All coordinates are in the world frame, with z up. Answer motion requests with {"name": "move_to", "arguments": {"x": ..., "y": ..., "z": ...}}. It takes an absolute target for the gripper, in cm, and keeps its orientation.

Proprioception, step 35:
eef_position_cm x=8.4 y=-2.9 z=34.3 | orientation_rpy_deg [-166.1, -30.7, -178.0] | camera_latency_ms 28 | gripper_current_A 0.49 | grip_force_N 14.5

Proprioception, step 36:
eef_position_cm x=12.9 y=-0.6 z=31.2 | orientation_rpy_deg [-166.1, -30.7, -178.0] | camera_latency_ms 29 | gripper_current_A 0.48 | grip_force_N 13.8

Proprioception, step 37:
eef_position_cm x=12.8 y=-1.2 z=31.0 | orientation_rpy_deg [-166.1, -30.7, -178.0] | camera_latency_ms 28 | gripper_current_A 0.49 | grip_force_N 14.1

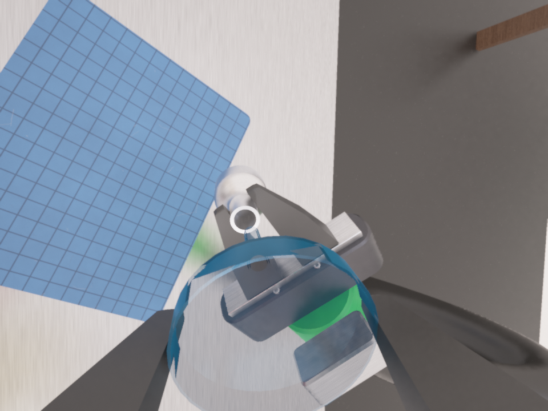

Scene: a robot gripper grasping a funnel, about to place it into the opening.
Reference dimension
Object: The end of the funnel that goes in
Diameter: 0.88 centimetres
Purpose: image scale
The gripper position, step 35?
x=8.4 y=-2.9 z=34.3
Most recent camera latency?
28 ms
